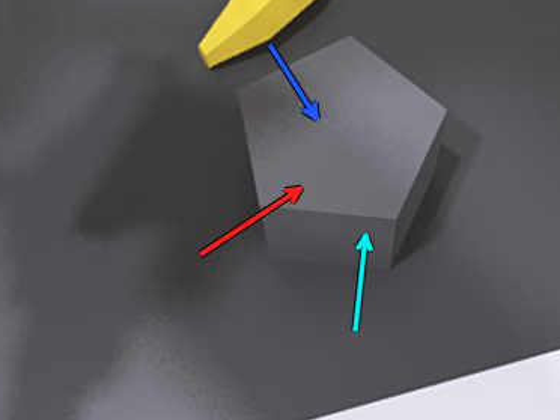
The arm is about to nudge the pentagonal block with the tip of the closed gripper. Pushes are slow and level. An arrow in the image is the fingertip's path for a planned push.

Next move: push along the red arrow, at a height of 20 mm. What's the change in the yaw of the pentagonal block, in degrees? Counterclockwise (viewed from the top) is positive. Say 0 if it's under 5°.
0
